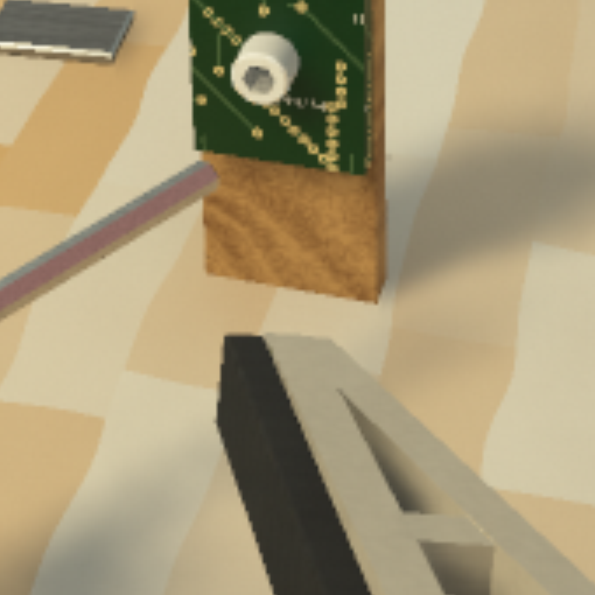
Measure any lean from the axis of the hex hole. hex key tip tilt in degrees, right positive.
26
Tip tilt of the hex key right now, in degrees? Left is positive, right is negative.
-26°
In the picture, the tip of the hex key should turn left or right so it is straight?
left
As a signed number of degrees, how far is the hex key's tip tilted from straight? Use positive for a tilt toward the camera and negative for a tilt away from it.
+21°
